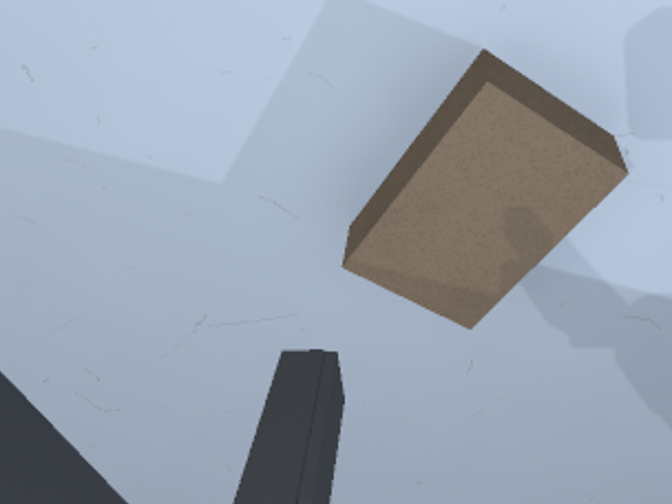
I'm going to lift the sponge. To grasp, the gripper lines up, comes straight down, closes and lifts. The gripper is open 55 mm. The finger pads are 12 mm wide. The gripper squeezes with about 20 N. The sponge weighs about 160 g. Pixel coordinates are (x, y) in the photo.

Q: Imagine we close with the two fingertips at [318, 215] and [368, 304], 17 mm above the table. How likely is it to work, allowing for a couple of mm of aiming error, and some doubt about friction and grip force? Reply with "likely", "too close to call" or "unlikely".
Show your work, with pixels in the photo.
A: Way in: clear.
The fingers overlap it by 12 mm from their tips.
They meet a corner or a slope.
That's too steep for friction to hold.
Answer: unlikely
